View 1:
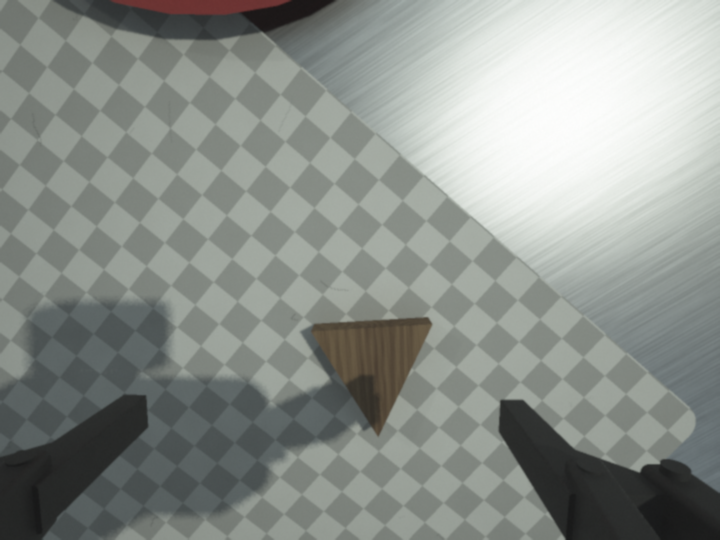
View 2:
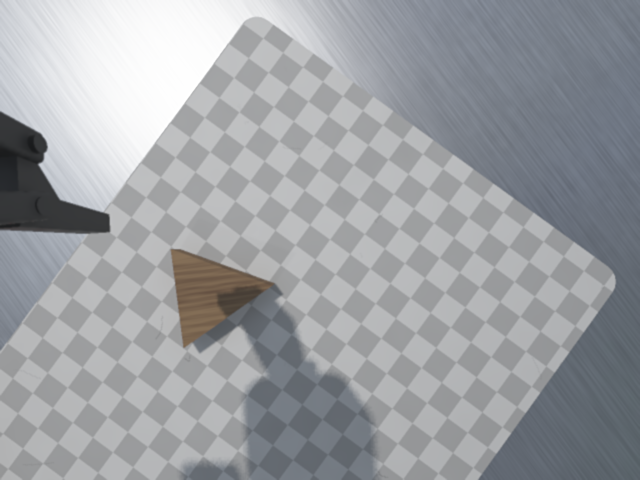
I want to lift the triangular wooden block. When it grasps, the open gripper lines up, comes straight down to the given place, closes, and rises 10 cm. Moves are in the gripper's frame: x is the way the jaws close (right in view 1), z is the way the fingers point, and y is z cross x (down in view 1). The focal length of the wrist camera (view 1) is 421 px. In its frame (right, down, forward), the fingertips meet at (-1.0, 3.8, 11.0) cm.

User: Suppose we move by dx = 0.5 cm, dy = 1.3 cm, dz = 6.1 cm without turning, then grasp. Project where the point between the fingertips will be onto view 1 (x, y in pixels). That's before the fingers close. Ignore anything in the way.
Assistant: (348, 373)

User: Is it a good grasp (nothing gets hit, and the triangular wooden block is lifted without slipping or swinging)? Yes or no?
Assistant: No
